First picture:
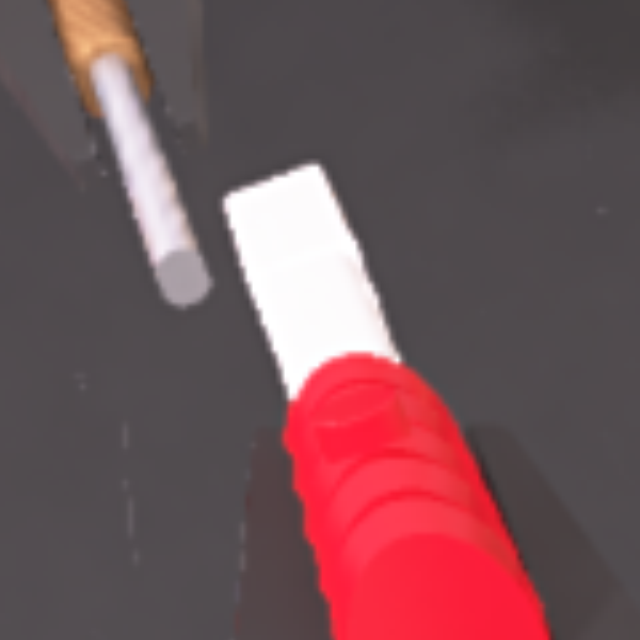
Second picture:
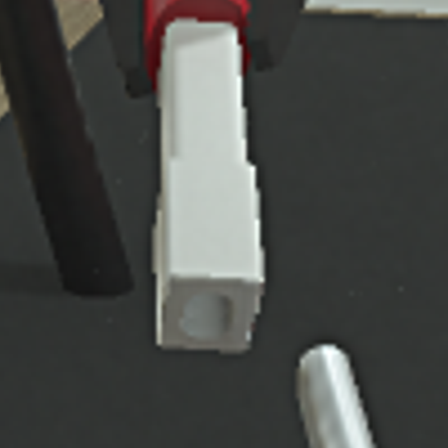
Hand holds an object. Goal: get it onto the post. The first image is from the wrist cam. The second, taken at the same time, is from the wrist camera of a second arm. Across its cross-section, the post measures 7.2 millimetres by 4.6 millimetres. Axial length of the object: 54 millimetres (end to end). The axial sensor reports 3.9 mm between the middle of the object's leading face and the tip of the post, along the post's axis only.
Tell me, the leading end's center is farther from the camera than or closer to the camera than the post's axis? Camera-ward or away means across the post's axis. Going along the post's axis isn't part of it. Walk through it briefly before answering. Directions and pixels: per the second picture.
The second picture: leading end at (208, 316), post at (322, 375)
The first picture: leading end at (291, 235), post at (183, 277)
Let g be the gap along the axis, d the offset away from the second picture's camera, and s the offset to the right in the second picture
s ≈ -9.3 mm
In the second picture it looks 7.7 mm out along the axis: 0.69 g - 0.73 d - 0.04 s = 7.7
In the first picture it looks -0.3 mm out along the axis: 0.69 g + 0.7 d - 0.17 s = -0.3
Solving: g = 3.8 mm, d = -6.4 mm
Final answer: Closer

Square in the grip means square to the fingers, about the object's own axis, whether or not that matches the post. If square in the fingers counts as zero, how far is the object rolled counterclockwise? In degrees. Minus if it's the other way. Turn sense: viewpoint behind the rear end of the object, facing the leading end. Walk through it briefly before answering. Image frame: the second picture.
Across its leading end, its midline runs from (160, 313) to (255, 319)
Square in the fingers, that would run from (162, 323) to (254, 308)
So it's rolled about 22° counterclockwise
Final answer: 22

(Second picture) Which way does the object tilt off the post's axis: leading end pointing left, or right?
Left

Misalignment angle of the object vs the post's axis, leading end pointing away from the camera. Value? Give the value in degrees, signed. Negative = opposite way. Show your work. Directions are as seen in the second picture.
Leading end at (208, 316)
30 mm back along its center line: (199, 93)
If it were straight, that would be at (179, 148)
The difference has a component of 54.8 px closer to the camera
At about 7.46 px/mm, that's 54.8 / 7.46 = 7.3 mm
Its rear end leans asin(7.3 / 30) = 14° that way, so its leading end points farther from the camera
Final answer: 14
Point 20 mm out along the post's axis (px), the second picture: (287, 248)
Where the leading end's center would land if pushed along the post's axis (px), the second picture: (213, 343)
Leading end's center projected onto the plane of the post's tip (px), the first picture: (279, 207)

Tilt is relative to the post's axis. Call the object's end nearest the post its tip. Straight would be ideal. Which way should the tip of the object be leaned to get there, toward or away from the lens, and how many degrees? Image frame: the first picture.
Toward the lens, 16°

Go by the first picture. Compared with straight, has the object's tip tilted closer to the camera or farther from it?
Farther from the camera.
